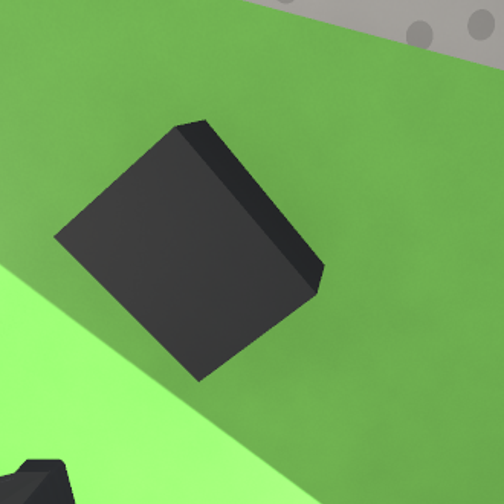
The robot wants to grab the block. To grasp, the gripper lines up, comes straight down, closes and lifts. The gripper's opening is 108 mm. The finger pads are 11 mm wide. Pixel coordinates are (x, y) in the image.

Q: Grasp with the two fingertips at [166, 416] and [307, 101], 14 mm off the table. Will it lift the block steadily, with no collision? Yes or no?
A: Yes
